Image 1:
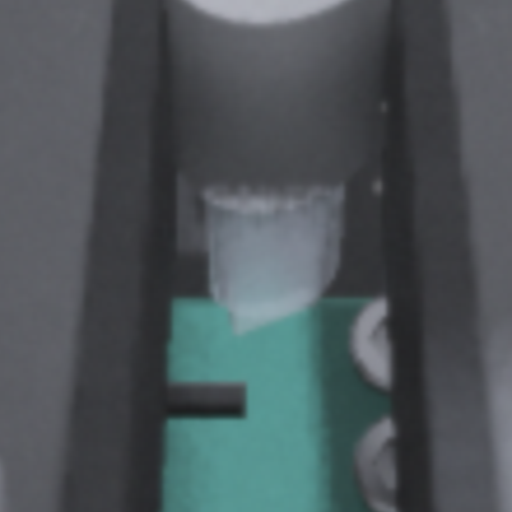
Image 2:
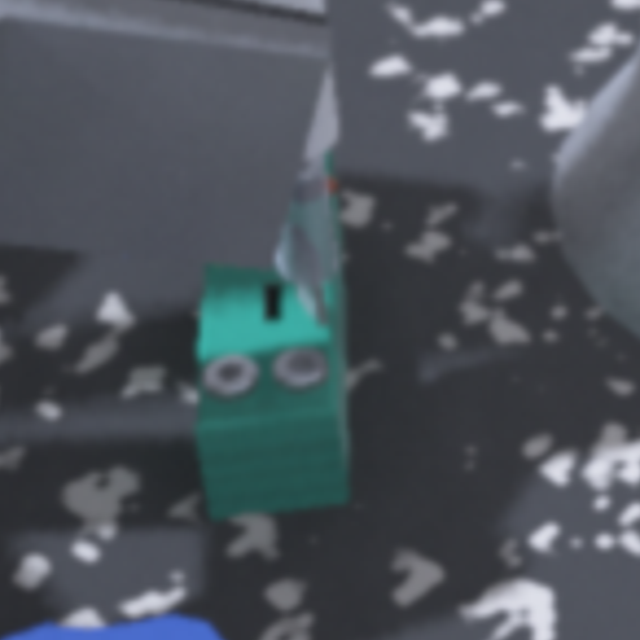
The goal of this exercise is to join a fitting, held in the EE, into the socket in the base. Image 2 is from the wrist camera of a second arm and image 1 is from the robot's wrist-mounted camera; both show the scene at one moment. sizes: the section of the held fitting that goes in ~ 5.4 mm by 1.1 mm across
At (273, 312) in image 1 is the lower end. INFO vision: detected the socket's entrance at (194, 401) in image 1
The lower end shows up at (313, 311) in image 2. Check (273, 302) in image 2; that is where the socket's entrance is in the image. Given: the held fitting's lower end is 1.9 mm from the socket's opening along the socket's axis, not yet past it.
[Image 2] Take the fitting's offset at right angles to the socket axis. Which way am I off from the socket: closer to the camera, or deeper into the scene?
Closer to the camera.
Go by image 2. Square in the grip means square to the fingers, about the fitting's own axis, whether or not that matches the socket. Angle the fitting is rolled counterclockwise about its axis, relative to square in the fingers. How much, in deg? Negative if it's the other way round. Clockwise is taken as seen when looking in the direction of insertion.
20
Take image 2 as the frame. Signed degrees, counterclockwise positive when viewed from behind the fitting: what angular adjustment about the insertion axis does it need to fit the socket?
-20
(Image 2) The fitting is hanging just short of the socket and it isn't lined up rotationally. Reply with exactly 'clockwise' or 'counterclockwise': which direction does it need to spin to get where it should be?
clockwise
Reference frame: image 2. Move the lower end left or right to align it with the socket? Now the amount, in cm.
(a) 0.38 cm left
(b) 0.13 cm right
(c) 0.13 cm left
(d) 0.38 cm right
a
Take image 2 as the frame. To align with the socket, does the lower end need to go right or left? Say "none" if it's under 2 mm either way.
Left
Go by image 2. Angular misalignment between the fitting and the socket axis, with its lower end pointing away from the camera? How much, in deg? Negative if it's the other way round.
1
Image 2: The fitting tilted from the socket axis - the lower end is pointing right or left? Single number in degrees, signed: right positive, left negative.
0
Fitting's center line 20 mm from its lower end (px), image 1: (277, 150)
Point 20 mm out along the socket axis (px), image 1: (185, 246)
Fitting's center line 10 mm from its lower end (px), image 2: (303, 233)
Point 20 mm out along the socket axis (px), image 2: (250, 142)
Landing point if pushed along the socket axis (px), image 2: (315, 326)
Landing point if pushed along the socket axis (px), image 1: (273, 326)
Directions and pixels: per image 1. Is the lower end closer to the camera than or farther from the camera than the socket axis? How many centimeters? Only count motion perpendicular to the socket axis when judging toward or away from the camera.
0.40 cm farther
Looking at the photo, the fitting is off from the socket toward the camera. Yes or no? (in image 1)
No
